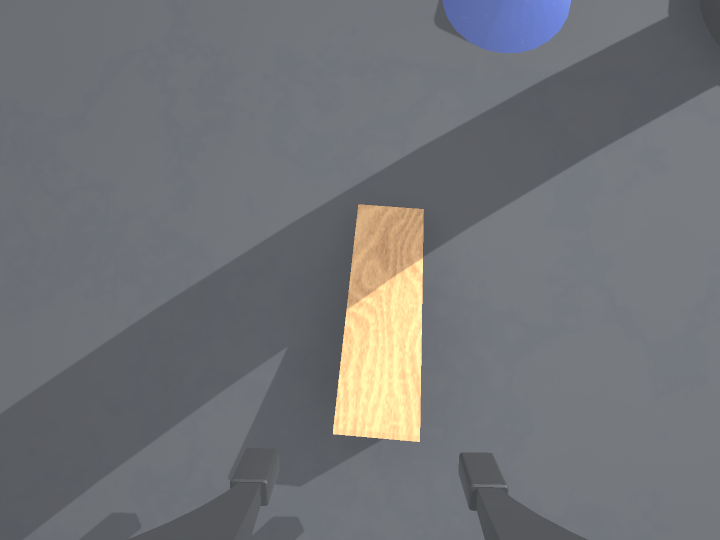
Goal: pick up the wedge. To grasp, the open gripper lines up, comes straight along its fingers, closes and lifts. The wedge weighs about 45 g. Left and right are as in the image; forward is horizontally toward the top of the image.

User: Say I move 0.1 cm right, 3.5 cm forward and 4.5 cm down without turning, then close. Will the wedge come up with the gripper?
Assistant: Yes

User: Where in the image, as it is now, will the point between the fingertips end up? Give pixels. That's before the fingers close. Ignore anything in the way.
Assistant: (369, 351)

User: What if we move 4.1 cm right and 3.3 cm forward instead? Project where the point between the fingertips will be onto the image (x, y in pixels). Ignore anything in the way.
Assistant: (492, 359)

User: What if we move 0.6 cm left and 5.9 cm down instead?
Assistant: (355, 431)

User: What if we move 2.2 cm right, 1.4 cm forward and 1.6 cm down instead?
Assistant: (430, 409)

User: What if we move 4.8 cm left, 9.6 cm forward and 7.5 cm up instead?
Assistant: (130, 50)

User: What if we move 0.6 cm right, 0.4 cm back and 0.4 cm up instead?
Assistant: (388, 477)

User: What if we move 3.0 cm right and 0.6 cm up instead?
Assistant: (463, 466)

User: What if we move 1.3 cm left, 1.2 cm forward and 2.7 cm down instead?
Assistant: (336, 411)

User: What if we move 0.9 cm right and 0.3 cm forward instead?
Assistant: (395, 452)
